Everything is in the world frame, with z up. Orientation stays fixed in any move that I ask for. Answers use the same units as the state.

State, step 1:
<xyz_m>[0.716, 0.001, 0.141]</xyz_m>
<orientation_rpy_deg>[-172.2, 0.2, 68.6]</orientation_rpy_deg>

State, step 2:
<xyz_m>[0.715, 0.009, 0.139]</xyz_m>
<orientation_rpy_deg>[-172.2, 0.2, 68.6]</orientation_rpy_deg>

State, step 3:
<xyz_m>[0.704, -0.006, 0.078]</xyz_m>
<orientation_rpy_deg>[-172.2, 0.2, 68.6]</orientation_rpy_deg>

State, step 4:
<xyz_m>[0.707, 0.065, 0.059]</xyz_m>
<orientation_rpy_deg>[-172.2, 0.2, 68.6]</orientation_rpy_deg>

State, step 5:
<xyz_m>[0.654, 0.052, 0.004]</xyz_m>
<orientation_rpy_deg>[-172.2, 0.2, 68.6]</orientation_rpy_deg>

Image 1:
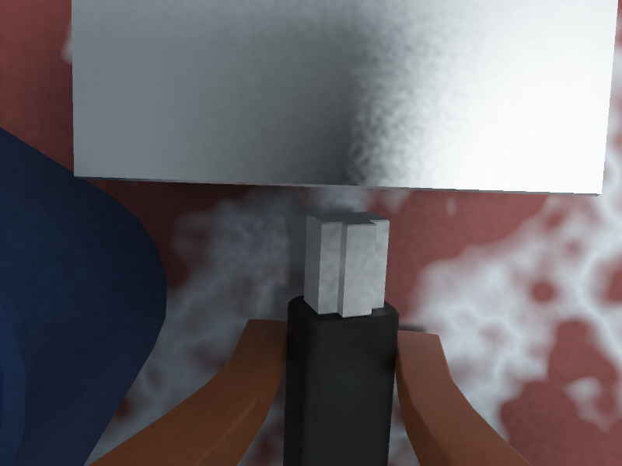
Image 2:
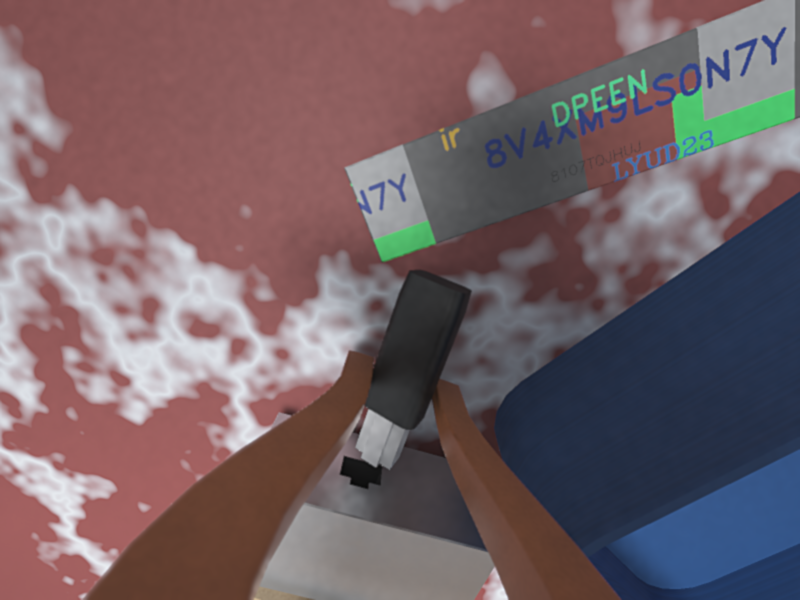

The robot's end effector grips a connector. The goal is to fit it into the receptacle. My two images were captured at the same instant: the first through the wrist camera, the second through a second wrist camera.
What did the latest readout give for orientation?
[-172.2, 0.2, 68.6]
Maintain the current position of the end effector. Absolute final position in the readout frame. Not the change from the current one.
[0.654, 0.052, 0.004]
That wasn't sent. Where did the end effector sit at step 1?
[0.716, 0.001, 0.141]
